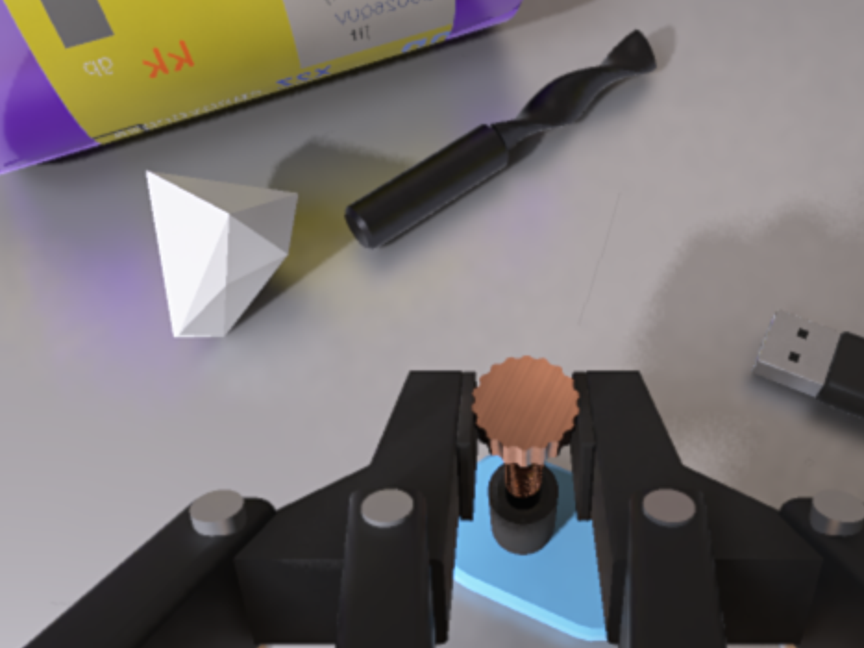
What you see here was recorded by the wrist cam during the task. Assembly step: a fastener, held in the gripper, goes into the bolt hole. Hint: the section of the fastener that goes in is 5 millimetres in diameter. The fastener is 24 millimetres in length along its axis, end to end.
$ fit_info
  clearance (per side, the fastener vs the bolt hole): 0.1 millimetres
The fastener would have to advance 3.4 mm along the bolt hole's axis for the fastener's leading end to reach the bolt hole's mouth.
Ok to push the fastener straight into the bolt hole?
Yes. It's lined up and straight, so guide it straight in.
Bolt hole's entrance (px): (523, 490)
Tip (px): (523, 481)
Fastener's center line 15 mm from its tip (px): (524, 436)
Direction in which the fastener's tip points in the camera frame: [0.00, 0.46, 0.89]
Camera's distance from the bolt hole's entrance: 11.7 cm
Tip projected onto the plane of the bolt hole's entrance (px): (523, 490)
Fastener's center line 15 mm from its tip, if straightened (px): (523, 436)
